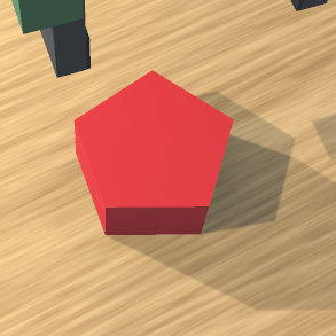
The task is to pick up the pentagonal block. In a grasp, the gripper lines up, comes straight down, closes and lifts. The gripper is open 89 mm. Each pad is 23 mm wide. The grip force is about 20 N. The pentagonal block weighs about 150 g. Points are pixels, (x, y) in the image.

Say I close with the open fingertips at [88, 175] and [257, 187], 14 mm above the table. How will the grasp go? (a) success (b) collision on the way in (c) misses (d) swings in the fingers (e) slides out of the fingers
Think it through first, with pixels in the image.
Way in: a finger hits the pentagonal block at [81, 139].
Answer: b
